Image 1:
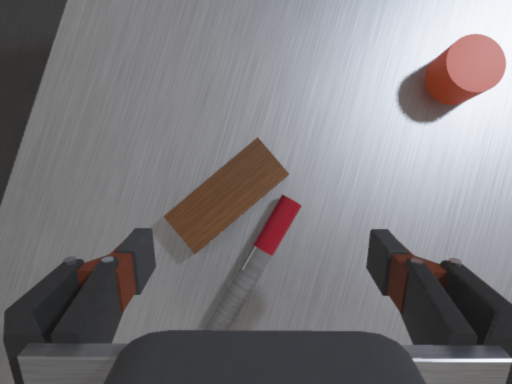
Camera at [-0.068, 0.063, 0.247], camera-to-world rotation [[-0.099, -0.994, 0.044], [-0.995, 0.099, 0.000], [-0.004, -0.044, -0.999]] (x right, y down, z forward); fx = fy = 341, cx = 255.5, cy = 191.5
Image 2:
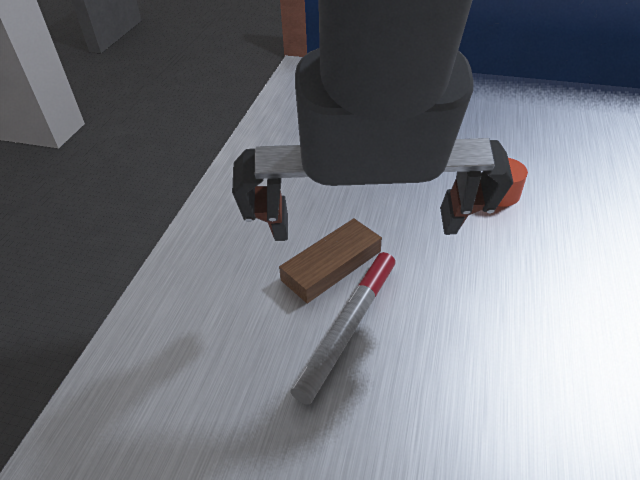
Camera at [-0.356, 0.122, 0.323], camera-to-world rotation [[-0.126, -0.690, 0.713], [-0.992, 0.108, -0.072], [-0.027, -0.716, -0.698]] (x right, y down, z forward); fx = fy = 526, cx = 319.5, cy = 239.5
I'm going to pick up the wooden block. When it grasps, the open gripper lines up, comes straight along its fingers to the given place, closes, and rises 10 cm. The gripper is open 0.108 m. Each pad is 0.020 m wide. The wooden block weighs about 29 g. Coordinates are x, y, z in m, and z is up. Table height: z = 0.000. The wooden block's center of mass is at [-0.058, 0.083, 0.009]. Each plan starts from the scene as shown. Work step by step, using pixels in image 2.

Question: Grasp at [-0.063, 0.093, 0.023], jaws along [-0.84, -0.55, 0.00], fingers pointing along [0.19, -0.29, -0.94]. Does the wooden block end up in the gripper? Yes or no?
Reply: Open fingertips: [278, 218] and [367, 290]
Their height above the table: 0.023 m
Way in: clear.
Between the pads: nothing. They close 0.003 m short of it.
Answer: No

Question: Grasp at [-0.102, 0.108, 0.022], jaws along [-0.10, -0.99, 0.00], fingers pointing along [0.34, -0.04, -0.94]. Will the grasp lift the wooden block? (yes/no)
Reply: Open fingertips: [233, 294] and [378, 289]
Their height above the table: 0.022 m
Way in: clear.
Between the pads: nothing. They close 0.007 m short of it.
Answer: no
